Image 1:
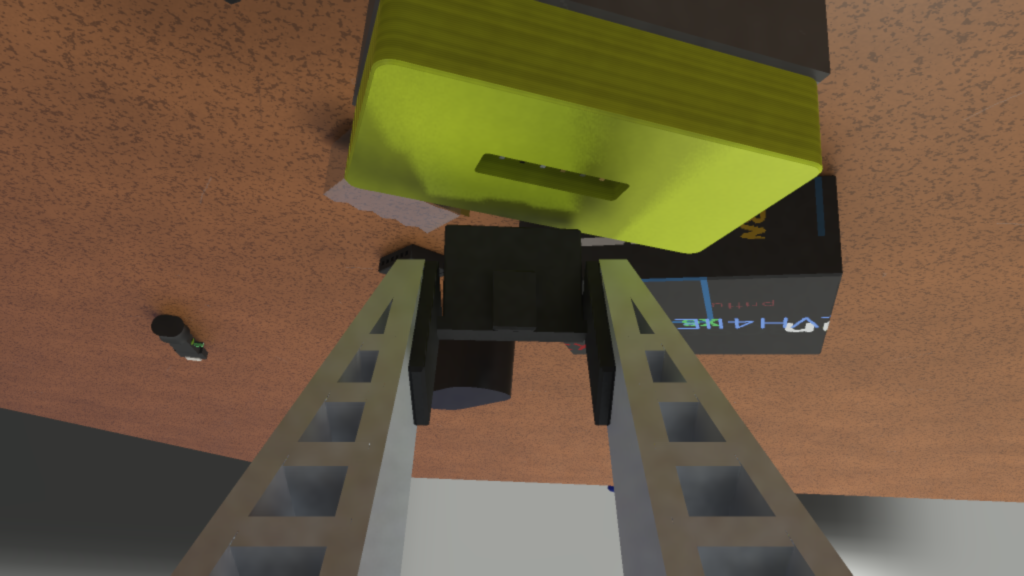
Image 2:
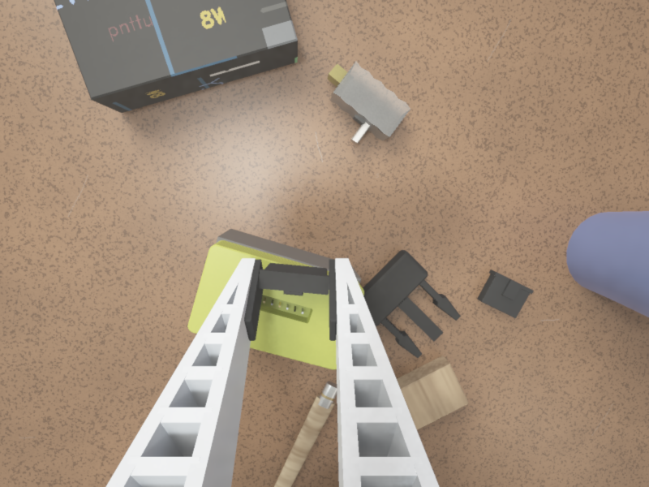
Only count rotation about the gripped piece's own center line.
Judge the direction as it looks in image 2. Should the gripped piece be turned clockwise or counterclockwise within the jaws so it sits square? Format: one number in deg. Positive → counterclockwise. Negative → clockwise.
6
